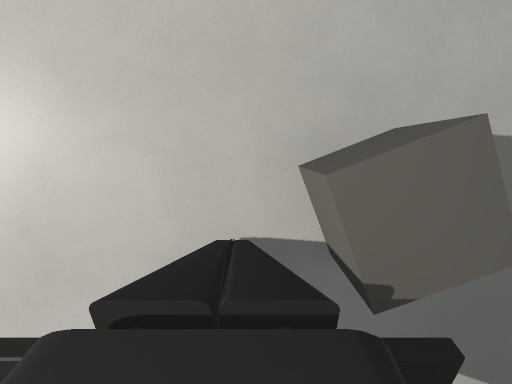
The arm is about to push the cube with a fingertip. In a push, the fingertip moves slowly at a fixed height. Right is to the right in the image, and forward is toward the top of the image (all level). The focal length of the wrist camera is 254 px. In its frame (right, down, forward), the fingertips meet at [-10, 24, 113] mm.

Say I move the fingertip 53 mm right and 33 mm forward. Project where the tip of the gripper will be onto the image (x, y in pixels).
[357, 172]

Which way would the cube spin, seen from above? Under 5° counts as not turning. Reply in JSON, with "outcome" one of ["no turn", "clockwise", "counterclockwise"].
{"outcome": "clockwise"}
